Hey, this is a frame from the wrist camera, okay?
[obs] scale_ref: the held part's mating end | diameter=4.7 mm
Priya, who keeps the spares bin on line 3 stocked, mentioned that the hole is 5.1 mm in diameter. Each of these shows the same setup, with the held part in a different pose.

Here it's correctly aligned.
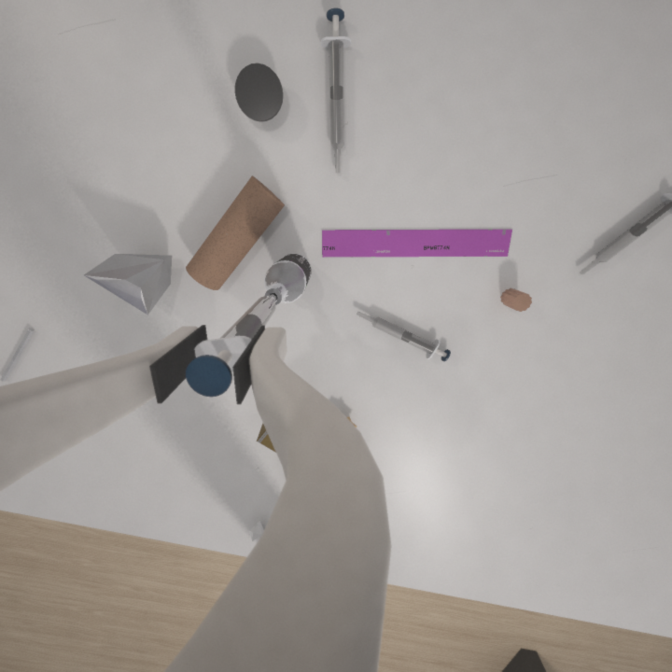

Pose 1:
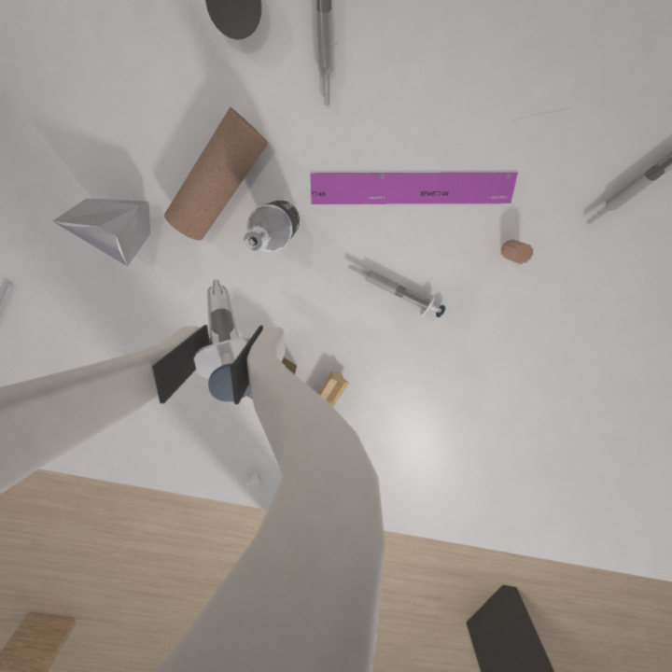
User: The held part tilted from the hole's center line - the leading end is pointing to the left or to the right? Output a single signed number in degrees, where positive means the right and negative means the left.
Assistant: -21
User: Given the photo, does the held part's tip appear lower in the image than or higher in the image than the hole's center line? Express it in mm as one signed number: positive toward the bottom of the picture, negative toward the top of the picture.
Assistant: 20.9
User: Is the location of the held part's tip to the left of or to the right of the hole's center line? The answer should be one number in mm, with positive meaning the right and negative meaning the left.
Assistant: -21.1
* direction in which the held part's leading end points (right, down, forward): [-0.36, -0.44, 0.82]
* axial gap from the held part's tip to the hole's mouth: 6.5 mm

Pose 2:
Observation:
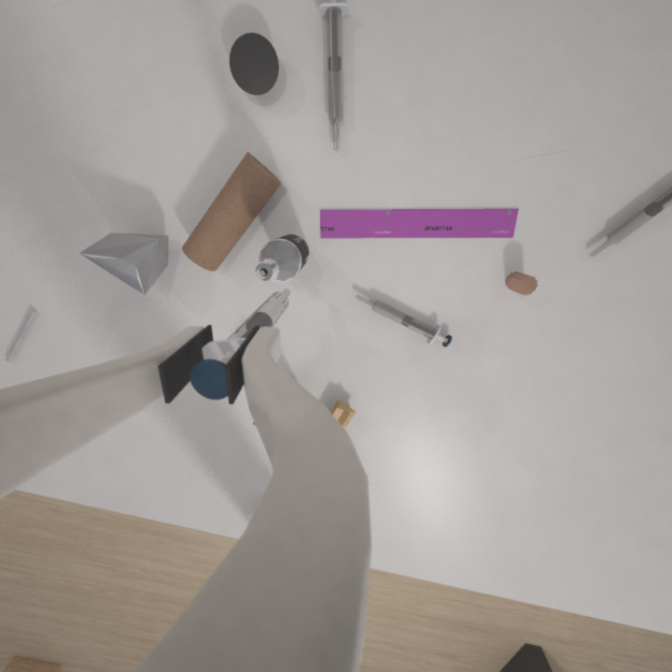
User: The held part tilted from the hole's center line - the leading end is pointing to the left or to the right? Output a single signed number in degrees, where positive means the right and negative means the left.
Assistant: 3
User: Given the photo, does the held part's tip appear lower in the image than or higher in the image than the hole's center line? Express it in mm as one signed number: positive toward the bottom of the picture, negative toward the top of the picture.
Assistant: 10.7
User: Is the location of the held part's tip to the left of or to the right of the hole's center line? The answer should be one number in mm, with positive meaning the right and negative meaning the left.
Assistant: 13.2
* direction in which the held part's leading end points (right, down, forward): [0.07, -0.39, 0.92]
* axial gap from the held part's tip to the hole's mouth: 2.1 mm

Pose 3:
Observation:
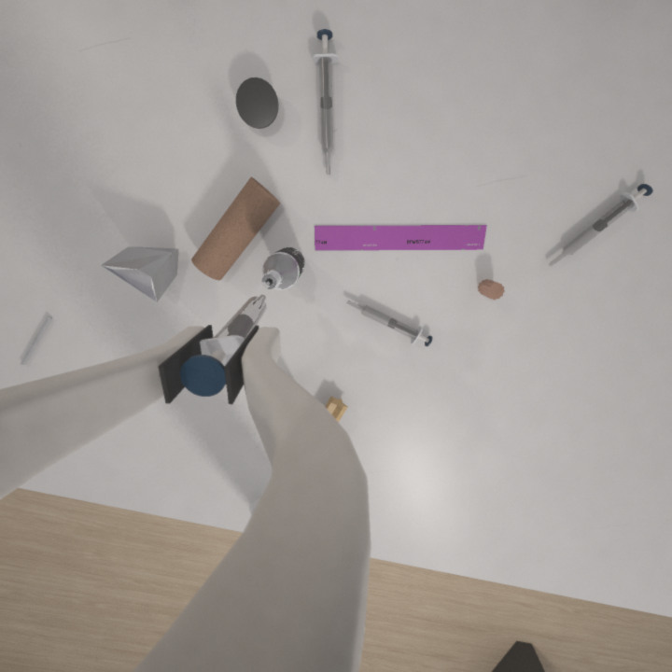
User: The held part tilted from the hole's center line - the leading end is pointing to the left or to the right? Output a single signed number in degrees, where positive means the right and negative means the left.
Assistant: -3
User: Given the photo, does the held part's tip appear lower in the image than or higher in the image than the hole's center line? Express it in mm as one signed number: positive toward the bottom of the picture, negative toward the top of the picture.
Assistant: 3.2
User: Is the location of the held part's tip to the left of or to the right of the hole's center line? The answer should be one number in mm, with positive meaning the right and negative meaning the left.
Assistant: 2.5
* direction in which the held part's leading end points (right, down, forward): [-0.05, -0.34, 0.94]
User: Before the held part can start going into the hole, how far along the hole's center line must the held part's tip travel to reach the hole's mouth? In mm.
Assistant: Hard to tell at this size: about 22 to 45 mm. A closer look would settle it.
